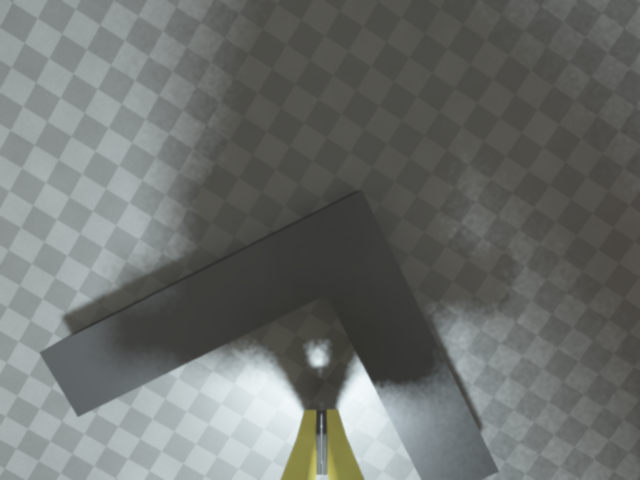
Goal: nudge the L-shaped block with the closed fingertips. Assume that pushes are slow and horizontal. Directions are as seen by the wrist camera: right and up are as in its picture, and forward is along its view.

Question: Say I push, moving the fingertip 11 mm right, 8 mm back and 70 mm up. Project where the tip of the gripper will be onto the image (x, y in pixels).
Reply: [352, 247]

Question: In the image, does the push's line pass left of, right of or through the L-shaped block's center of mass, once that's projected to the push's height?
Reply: Right of it

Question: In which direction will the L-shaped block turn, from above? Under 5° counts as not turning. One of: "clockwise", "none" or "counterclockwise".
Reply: counterclockwise
